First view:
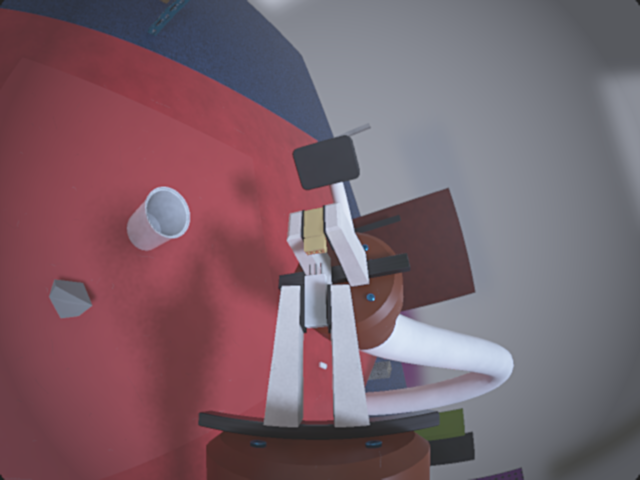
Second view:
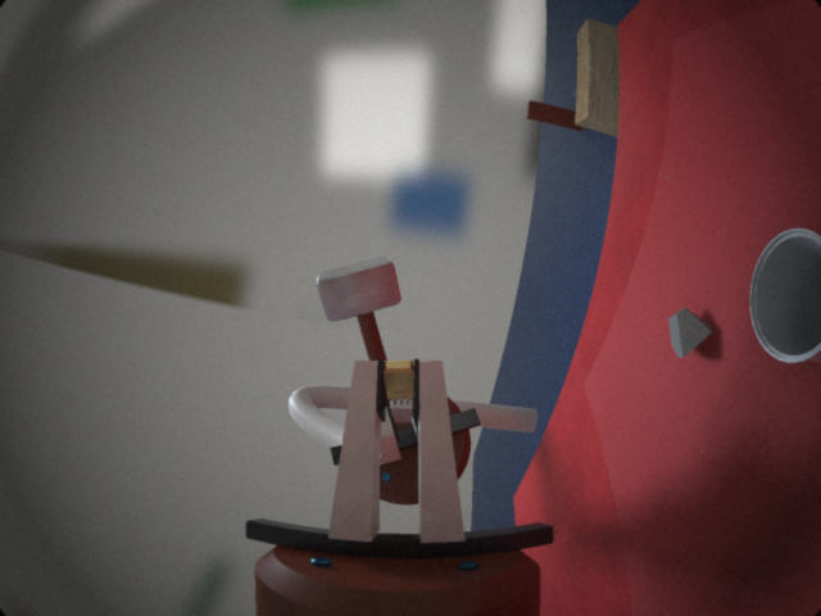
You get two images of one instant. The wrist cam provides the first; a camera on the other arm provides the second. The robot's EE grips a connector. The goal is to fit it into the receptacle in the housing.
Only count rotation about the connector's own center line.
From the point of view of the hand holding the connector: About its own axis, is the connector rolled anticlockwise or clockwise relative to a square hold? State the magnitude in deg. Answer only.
14° anticlockwise
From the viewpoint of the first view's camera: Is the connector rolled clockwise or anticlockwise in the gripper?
Anticlockwise
